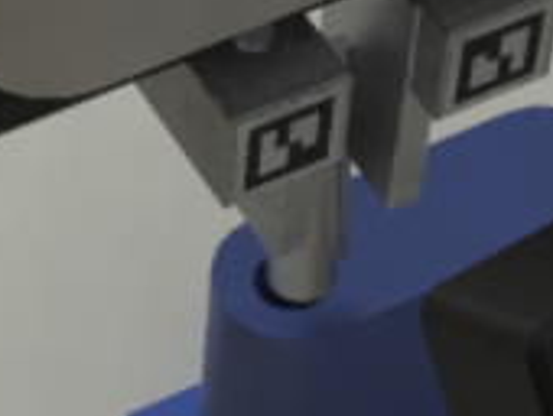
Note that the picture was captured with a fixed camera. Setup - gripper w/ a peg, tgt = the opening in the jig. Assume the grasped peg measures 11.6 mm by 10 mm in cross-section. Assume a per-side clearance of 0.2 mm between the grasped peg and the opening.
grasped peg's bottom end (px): (302, 271)
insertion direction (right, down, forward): [-0.03, 0.64, 0.76]
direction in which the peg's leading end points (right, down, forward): [0.03, 0.62, 0.79]
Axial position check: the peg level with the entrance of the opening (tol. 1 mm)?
no
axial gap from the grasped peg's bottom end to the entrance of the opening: 7.3 mm
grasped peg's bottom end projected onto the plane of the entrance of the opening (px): (298, 303)
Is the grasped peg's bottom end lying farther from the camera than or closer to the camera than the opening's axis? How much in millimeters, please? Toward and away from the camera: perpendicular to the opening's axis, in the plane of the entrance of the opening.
3.6 mm closer
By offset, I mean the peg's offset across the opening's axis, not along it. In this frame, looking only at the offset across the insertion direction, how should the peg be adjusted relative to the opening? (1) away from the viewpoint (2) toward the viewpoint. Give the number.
1
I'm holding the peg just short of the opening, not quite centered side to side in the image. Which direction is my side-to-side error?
Rightward.
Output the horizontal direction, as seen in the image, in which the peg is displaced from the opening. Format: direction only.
right
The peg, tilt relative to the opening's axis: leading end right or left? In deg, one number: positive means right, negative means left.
3
